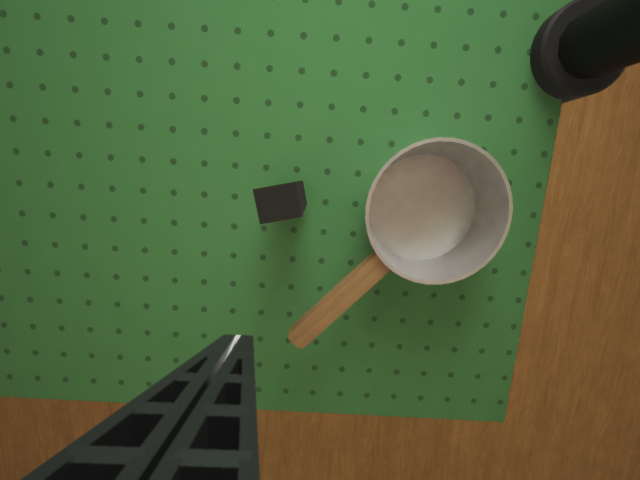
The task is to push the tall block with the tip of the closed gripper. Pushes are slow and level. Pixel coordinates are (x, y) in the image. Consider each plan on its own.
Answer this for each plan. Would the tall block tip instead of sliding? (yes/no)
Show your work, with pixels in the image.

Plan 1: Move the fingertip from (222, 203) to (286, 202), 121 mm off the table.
Center of mass: (285, 198)
The push is 121 mm up, and the edge of the base is 16 mm past the center of mass.
Tipping takes table friction over about 0.1, and most tables have more.
Answer: yes

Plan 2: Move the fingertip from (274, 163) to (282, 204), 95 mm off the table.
Center of mass: (285, 198)
The push is 95 mm up, and the edge of the base is 13 mm past the center of mass.
Tipping takes table friction over about 0.1, and most tables have more.
Answer: yes
